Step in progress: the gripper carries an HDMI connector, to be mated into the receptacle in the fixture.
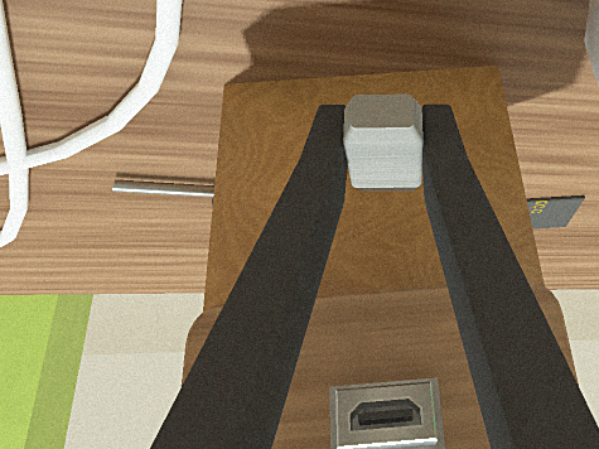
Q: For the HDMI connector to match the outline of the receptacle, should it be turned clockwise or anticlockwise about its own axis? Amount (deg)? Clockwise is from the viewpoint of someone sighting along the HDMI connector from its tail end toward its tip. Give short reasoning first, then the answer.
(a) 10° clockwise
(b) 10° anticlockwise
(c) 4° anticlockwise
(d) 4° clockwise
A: Across its tip, its midline runs from x=359, y=183 to x=415, y=182
Matched to the receptacle, that would run from x=359, y=185 to x=415, y=180
So it's rolled about 4° clockwise
=> c
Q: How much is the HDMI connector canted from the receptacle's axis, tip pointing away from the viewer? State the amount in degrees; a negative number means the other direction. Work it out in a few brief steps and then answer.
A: Tip at x=387, y=183
30 mm back along its center line: x=383, y=128
If it were straight, that would be at x=385, y=125
The difference has a component of 2.9 px toward the viewer
At about 4.25 px/mm, that's 2.9 / 4.25 = 0.7 mm
Its tail end leans asin(0.7 / 30) = 1° that way, so its tip points away from the viewer
=> 1
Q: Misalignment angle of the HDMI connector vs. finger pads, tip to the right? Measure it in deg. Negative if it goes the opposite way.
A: 1
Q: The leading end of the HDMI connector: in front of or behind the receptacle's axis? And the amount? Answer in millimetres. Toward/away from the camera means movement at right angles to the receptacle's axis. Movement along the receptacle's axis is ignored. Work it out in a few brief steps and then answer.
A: Tip at x=387, y=183, receptacle at x=385, y=414
Gap along the axis ≈ 0.3 mm
Pushed straight in, it lands at x=387, y=183
Its miss has a component of 227.6 px away from the viewer
Scale that way ≈ 4.65 px/mm
Offset = 227.6 / 4.65 = 48.9 mm
=> 48.9 mm behind
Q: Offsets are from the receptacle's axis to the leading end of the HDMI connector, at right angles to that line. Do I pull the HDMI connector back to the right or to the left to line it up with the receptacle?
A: left
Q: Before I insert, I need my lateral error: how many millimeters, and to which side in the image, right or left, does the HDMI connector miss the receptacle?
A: 2.9 mm, right
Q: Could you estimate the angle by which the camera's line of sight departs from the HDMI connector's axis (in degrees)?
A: 22
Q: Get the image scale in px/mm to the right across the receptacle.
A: 5.0
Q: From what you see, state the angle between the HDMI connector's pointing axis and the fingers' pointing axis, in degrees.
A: 64
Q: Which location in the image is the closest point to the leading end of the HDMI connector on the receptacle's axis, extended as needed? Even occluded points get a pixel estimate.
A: x=385, y=413
